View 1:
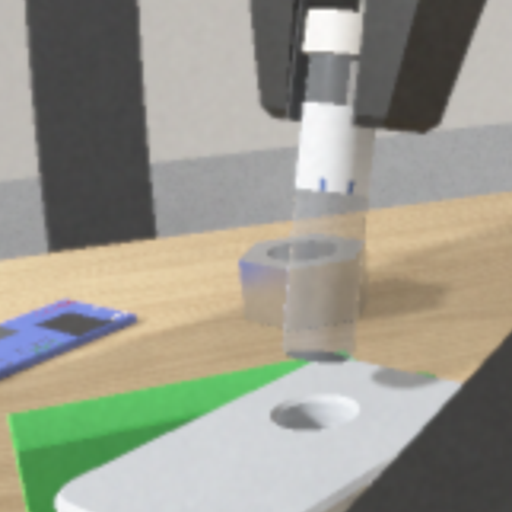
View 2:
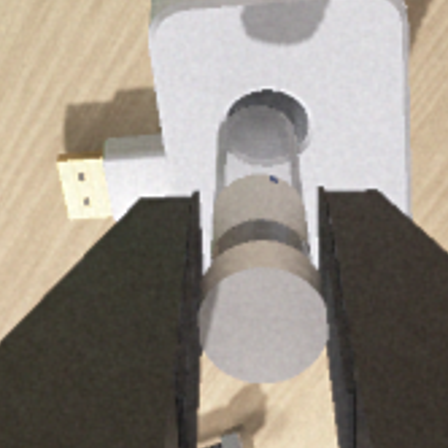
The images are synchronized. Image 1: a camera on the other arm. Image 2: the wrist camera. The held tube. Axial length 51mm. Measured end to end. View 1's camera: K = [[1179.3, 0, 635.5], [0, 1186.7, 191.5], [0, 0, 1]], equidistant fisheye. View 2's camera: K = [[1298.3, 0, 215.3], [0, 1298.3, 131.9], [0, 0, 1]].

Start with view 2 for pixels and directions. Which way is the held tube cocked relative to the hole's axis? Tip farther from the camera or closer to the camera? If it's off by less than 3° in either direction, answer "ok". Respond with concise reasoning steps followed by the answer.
If it were straight, the held tube would be seen about 35° from end-on
It's seen about 21° from end-on
Its rear end leans 35 - 21 = 14° closer to the camera, so its tip points farther from the camera
Final answer: farther
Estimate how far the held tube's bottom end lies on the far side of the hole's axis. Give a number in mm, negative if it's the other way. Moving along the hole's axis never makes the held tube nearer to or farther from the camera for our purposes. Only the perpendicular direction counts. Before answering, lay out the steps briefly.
View 2: tip at (256, 140), hole at (266, 128)
View 1: tip at (317, 356), hole at (314, 411)
Let g be the gap along the axis, d the offset away from view 2's camera, and s the offset to the right in view 2
s ≈ -1.5 mm
In view 2 it looks 1.6 mm out along the axis: 0.57 g + 0.82 d + 0.01 s = 1.6
In view 1 it looks 8.3 mm out along the axis: 0.92 g - 0.27 d - 0.27 s = 8.3
Solving: g = 7.6 mm, d = -3.3 mm
Final answer: -3.3
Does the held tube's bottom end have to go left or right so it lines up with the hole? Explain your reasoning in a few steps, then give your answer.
Tip at (256, 140), hole at (266, 128)
Gap along the axis ≈ 7.6 mm
Pushed straight in, it lands at (255, 109)
Its miss has a component of 10.6 px left
Scale that way ≈ 7.04 px/mm
Offset = 10.6 / 7.04 = 1.5 mm
Final answer: right
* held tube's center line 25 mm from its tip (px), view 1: (332, 190)
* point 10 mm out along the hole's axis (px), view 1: (308, 349)
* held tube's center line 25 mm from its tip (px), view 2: (259, 217)
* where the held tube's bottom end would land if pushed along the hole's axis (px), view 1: (322, 402)
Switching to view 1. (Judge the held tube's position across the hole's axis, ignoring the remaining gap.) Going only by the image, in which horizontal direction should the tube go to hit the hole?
Leftward
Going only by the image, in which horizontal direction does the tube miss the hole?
Rightward
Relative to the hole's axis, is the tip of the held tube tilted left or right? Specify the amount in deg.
10° left
